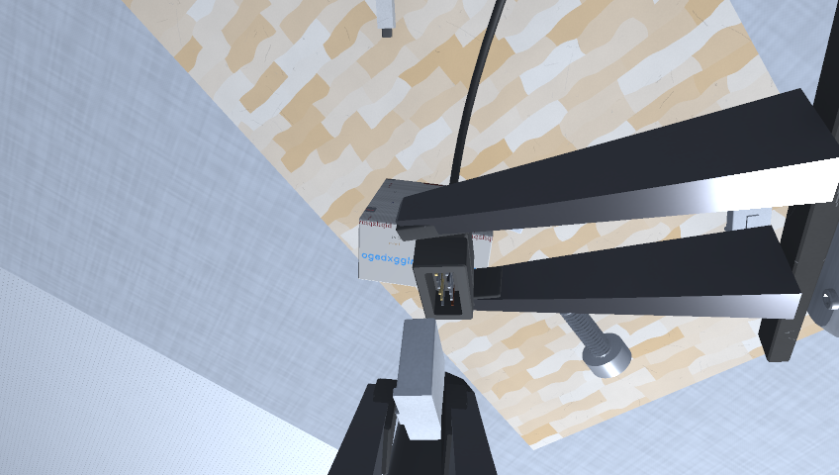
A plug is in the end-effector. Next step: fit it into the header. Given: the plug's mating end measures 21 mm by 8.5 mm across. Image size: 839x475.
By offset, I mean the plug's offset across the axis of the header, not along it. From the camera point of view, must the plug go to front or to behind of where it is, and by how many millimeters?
To front, 5 mm
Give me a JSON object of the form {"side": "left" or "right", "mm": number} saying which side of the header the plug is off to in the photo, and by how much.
{"side": "left", "mm": 4}
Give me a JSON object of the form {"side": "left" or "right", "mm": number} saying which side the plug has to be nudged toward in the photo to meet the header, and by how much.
{"side": "right", "mm": 4}
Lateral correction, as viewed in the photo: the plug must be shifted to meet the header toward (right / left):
Right
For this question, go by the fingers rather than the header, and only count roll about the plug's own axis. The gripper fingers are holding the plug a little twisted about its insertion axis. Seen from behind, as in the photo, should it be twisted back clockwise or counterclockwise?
Clockwise
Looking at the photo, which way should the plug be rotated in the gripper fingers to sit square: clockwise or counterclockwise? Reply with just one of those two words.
clockwise
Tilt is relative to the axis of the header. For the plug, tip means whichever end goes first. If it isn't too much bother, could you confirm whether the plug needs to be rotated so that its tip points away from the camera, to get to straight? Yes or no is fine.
No
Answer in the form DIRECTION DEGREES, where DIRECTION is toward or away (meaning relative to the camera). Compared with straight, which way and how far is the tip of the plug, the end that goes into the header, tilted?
away 6
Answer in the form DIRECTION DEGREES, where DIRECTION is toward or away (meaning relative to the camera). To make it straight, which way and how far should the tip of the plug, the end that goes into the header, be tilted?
toward 6
